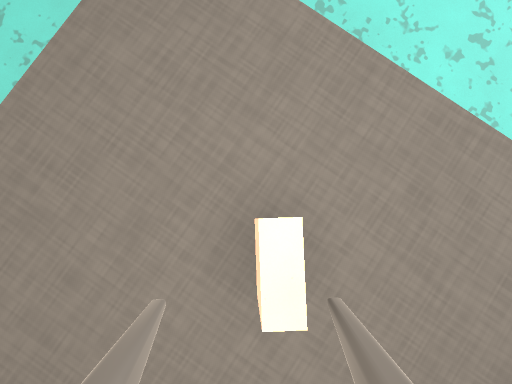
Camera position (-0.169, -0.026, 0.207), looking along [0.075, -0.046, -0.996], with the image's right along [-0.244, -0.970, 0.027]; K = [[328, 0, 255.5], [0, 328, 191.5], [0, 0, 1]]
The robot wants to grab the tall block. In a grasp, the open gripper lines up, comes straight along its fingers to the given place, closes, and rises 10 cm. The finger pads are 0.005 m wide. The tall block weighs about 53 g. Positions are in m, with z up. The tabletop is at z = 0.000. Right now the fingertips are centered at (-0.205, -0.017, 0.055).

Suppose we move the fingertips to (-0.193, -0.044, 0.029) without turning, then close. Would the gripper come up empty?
No
